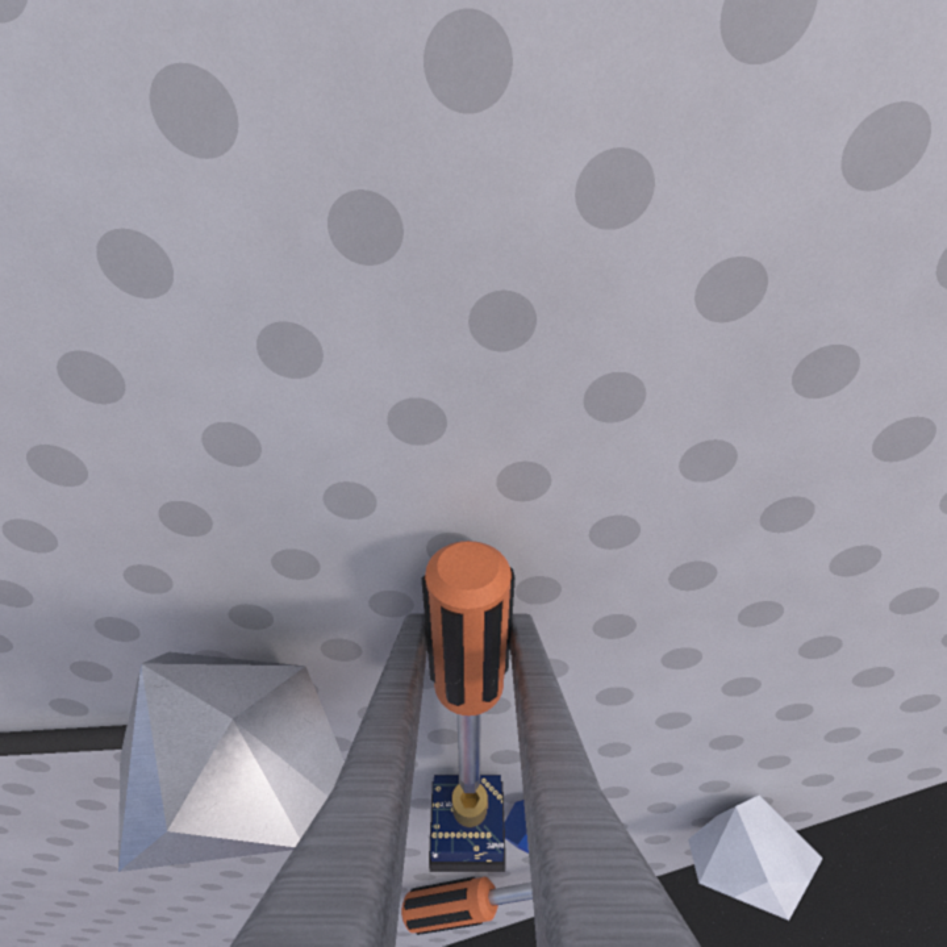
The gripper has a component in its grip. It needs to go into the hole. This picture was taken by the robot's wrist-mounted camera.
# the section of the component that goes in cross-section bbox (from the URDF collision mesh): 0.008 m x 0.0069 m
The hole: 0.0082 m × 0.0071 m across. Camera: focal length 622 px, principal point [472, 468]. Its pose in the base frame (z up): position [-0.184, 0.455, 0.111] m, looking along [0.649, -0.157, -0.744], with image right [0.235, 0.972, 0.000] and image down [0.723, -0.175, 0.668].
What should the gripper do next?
It's lined up and straight, so guide it straight in.
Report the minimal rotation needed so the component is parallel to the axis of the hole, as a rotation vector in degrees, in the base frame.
[0, 0, 0]
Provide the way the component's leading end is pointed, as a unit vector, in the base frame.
[0.97, -0.24, 0.00]
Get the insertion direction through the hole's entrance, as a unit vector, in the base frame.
[0.97, -0.23, 0.00]
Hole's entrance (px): [469, 798]
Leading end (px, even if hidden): [469, 784]
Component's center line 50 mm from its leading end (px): [469, 722]
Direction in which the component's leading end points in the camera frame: [0.00, 0.74, 0.67]
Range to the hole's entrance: 27.9 cm
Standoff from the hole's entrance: 13.8 mm
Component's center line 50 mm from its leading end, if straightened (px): [469, 722]
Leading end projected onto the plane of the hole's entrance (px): [469, 798]
